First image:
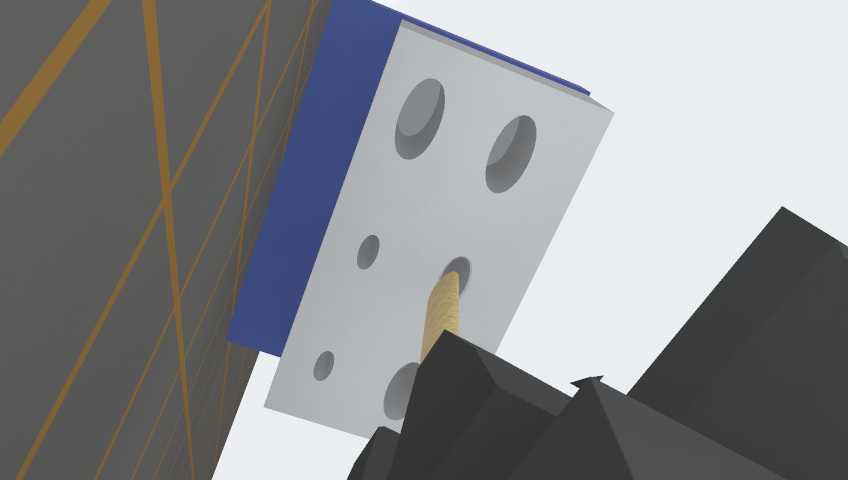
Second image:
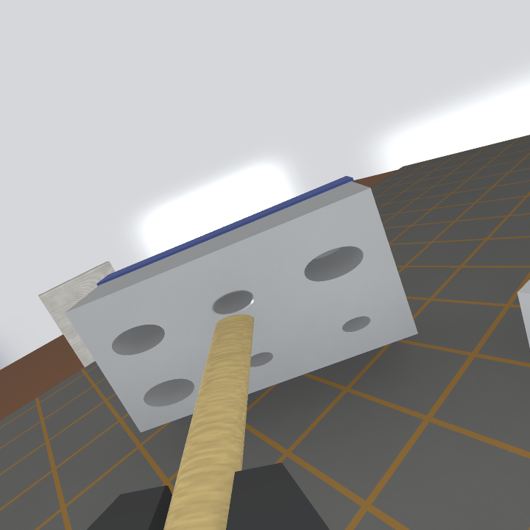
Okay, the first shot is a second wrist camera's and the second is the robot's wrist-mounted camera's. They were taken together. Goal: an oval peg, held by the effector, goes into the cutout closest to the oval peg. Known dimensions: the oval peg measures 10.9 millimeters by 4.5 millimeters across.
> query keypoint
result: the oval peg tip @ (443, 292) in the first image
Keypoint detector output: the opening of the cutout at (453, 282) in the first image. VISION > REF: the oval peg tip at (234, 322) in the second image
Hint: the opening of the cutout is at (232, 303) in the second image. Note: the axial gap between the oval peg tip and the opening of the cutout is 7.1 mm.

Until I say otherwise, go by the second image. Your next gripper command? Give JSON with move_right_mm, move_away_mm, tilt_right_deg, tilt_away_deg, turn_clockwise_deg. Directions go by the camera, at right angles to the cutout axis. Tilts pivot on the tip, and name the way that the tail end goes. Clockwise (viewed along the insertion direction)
{"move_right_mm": -1.7, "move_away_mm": -2.3, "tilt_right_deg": -1, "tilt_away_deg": -6, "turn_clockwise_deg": -9}
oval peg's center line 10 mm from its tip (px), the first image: (441, 311)
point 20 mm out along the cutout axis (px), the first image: (459, 326)
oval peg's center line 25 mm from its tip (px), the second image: (224, 385)
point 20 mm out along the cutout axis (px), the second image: (225, 336)
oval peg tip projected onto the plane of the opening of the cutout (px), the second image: (236, 311)
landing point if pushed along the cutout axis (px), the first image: (441, 278)
